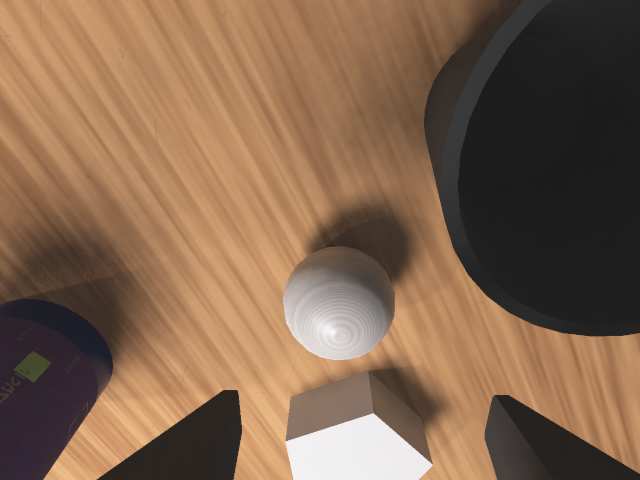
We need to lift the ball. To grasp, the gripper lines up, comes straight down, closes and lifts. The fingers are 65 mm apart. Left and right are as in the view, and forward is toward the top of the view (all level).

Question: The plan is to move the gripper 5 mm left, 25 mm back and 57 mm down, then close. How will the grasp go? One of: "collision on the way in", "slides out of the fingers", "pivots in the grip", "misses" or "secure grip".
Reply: slides out of the fingers

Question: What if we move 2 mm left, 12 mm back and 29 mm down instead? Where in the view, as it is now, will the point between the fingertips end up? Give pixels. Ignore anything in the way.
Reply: (351, 370)

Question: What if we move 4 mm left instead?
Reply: (350, 412)

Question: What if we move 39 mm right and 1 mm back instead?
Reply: (513, 416)
